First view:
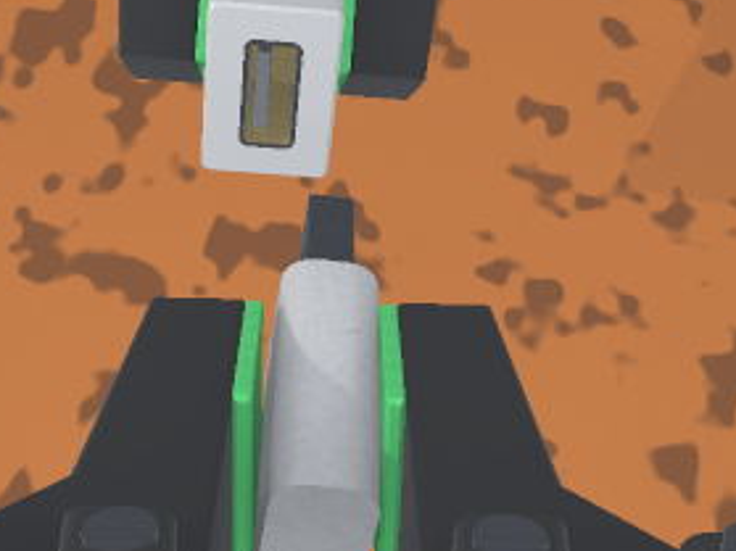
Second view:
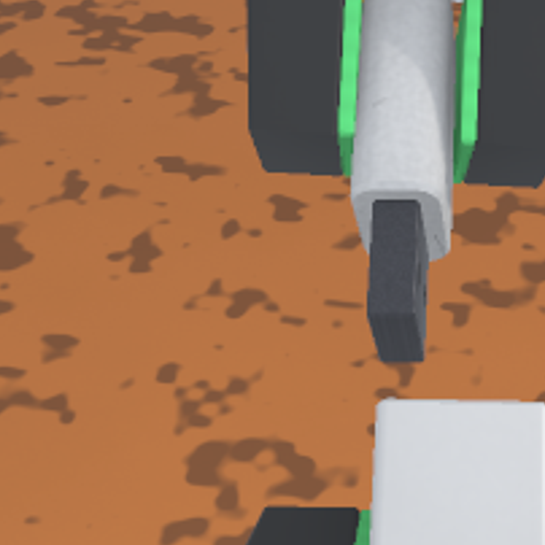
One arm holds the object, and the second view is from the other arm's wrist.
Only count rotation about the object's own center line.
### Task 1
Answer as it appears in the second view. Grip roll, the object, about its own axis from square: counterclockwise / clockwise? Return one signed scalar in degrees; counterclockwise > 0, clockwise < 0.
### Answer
7

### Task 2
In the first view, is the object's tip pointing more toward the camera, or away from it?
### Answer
away

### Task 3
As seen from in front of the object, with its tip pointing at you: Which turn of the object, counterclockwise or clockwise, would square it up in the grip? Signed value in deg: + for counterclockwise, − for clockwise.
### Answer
-7

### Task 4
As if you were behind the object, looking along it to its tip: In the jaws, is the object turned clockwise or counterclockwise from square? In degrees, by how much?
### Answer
clockwise, 7°

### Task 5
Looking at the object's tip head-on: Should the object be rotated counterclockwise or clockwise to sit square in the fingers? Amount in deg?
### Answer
clockwise, 7°
